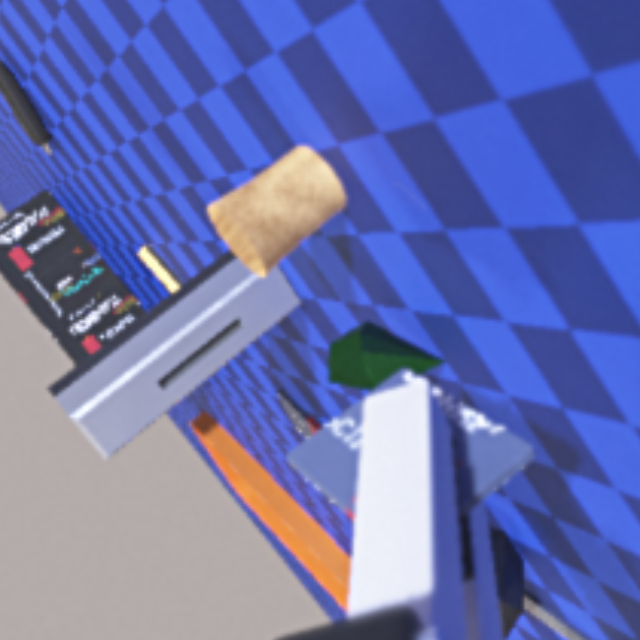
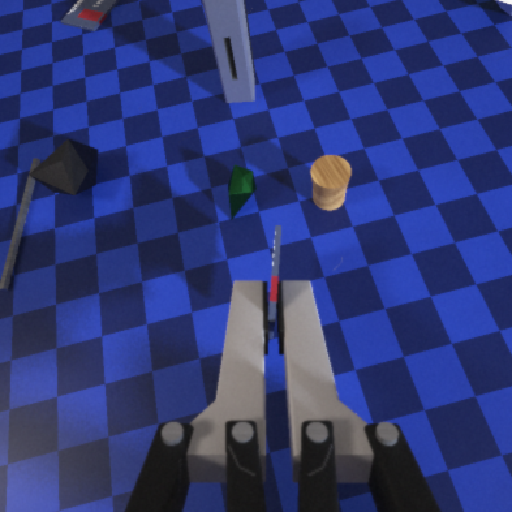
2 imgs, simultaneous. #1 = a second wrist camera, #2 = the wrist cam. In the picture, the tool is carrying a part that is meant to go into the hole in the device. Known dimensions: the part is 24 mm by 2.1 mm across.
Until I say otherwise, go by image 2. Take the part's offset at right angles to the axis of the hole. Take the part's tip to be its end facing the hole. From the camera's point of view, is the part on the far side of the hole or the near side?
The near side

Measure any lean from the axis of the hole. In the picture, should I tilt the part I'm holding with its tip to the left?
Yes

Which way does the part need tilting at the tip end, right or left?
Left

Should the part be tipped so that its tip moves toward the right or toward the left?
Its tip should move toward the left.

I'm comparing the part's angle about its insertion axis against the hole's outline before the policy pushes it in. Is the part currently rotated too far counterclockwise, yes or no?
No.

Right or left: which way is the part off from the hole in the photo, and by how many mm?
Right, 19.8 mm

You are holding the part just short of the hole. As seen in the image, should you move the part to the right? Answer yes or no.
No
